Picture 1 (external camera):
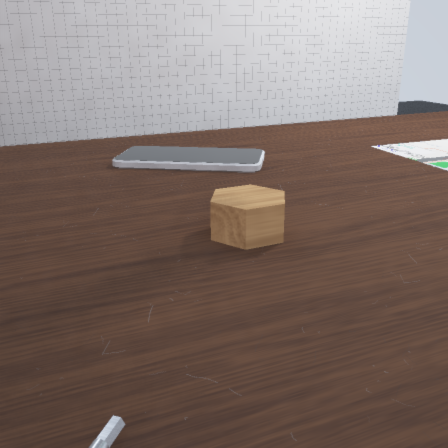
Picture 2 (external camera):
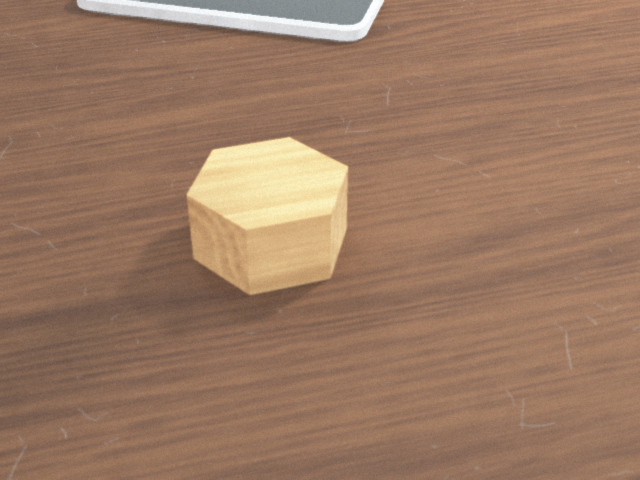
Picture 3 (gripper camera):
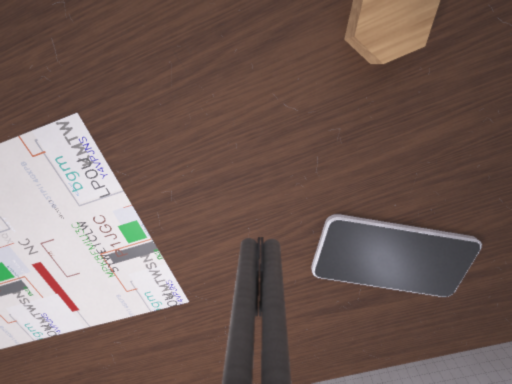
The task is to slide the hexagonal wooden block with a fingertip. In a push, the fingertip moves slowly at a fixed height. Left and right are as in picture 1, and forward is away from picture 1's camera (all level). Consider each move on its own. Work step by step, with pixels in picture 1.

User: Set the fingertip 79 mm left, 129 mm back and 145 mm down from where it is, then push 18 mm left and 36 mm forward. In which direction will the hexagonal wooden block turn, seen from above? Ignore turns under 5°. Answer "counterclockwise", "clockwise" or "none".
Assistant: Center of mass: [248, 215]
Path: [249, 254] to [217, 231]
Looking along the push, its line passes 21 mm left of the center of mass.
Pushing on the left turns it clockwise.
Answer: clockwise

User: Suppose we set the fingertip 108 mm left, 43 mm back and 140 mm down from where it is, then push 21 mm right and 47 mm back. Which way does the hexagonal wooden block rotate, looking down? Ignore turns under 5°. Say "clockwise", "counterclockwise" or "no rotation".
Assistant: Center of mass: [248, 215]
Path: [203, 198] to [234, 221]
Looking along the push, its line passes 10 mm right of the center of mass.
Pushing on the right turns it counterclockwise.
Answer: counterclockwise

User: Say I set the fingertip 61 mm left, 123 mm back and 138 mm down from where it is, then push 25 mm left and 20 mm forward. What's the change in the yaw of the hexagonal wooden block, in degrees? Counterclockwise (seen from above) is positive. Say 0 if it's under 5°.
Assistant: Center of mass: [248, 215]
Path: [281, 238] to [235, 225]
Looking along the push, its line passes 20 mm left of the center of mass.
Pushing on the left turns it clockwise.
Answer: -31

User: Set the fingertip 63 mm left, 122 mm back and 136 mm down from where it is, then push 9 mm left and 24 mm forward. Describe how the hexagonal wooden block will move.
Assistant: Center of mass: [248, 215]
Path: [277, 233] to [258, 219]
The line of the push goes through the center of mass.
That leaves almost no lever to turn it.
Answer: It slides along with almost no turn.

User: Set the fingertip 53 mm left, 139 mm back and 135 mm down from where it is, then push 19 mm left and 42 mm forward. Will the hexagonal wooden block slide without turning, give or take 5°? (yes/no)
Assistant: Center of mass: [248, 215]
Path: [300, 245] to [258, 217]
The line of the push goes through the center of mass.
That leaves almost no lever to turn it.
Answer: yes
